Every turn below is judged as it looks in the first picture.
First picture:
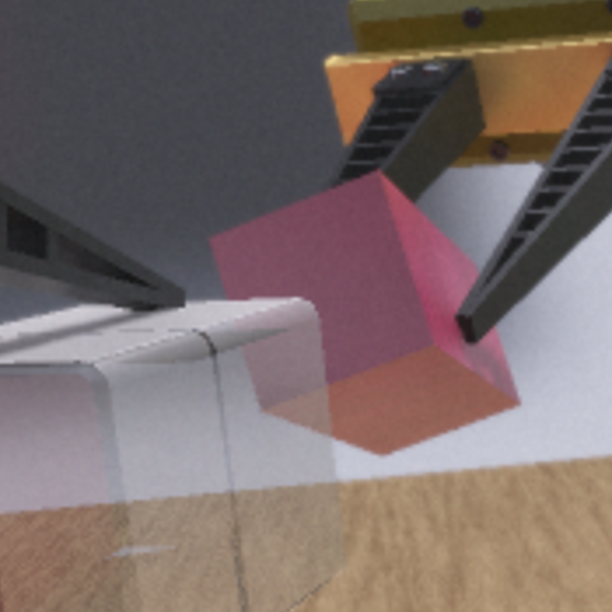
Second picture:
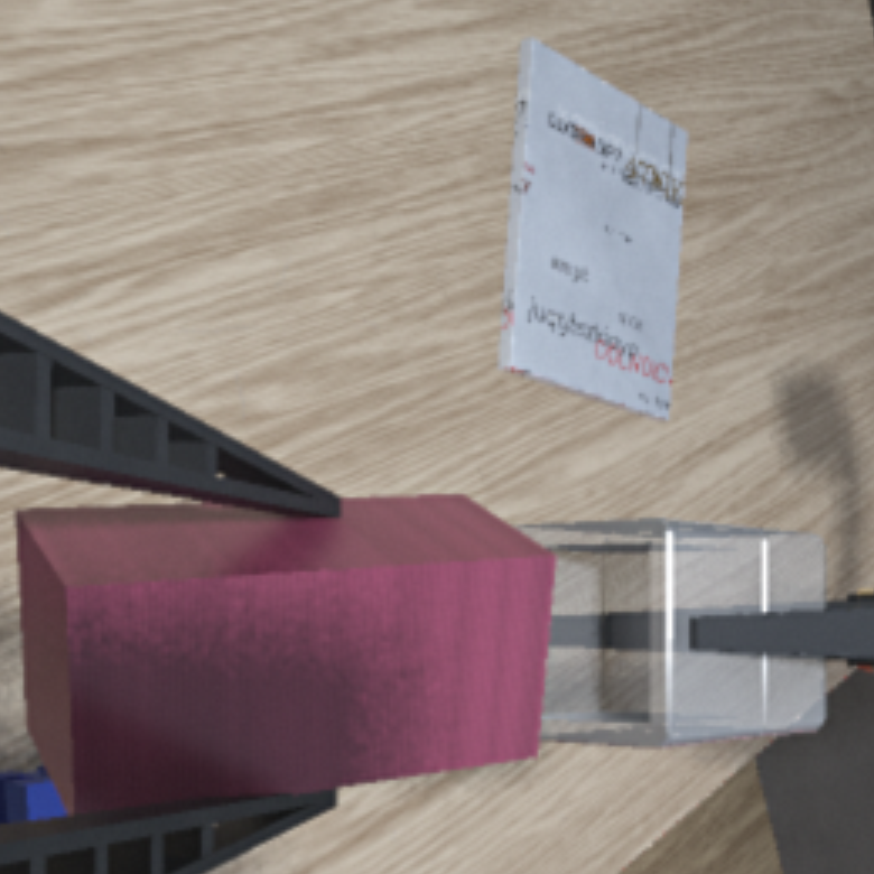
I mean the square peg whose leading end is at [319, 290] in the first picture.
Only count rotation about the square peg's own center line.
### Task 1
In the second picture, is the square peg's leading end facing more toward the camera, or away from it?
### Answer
Away
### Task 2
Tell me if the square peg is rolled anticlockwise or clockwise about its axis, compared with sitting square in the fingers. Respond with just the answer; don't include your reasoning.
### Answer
Anticlockwise
